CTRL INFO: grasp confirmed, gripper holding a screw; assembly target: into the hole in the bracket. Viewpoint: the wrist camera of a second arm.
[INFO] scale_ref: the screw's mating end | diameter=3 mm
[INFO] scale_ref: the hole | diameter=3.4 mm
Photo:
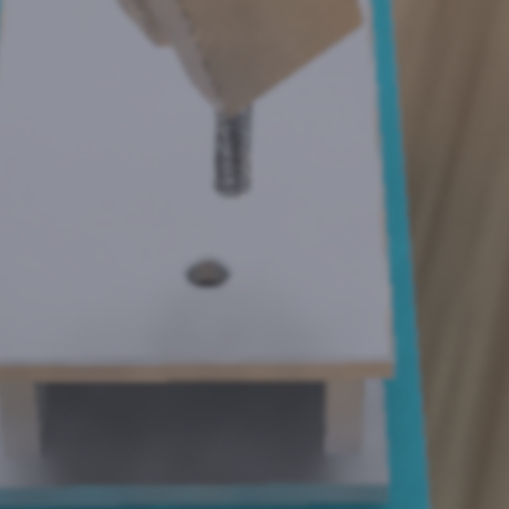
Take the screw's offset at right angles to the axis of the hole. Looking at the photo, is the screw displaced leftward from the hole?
No
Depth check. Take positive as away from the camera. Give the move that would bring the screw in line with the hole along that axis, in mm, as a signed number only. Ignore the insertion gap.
-2.1
